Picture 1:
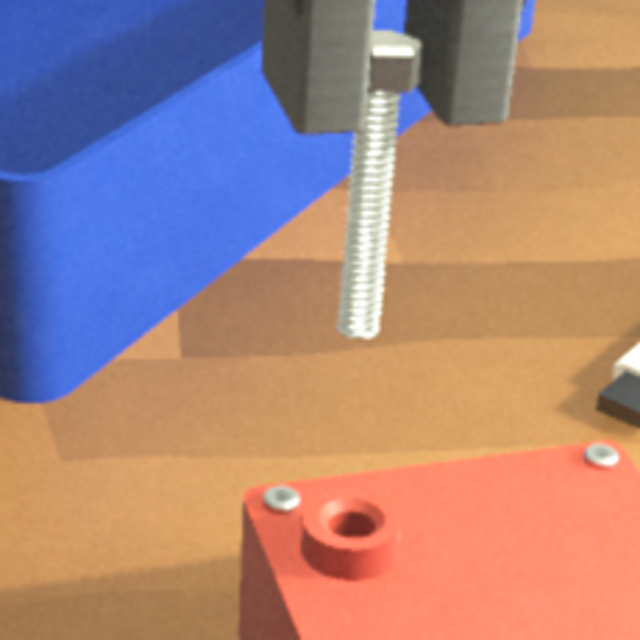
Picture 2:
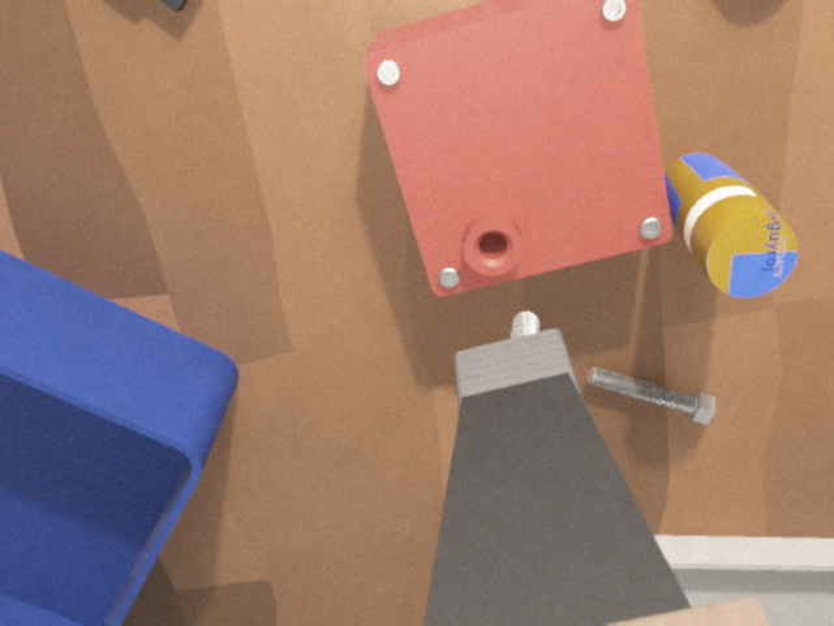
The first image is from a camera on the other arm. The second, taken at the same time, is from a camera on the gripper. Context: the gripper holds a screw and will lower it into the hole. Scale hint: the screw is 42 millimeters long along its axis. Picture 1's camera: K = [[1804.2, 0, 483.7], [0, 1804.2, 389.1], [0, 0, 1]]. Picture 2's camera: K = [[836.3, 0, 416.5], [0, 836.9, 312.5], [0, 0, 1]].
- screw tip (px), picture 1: (357, 330)
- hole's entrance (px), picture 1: (352, 518)
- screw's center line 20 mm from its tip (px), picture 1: (369, 197)
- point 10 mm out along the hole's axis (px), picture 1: (356, 465)
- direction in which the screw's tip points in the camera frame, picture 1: [-0.11, 0.90, 0.43]
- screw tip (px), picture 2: (526, 322)
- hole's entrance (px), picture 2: (493, 248)
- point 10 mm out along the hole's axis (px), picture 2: (495, 264)
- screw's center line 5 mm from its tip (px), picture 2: (525, 333)
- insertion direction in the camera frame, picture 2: [0.03, -0.47, 0.88]
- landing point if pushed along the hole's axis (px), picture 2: (513, 254)
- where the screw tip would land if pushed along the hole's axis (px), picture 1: (342, 538)

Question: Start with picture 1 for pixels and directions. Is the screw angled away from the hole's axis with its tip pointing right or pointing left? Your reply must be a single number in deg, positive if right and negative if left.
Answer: -1

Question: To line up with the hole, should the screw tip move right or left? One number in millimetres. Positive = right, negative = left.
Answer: 1

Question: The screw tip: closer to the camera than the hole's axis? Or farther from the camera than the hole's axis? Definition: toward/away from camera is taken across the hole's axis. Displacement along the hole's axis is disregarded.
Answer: closer

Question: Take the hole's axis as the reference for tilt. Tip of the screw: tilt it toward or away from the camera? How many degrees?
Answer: Away, 7°

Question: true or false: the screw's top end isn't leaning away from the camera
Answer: false

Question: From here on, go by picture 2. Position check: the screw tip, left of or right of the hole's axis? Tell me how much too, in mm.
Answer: 5 mm right

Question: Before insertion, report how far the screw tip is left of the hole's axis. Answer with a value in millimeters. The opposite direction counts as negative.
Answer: -5

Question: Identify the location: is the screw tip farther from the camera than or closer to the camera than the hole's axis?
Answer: farther
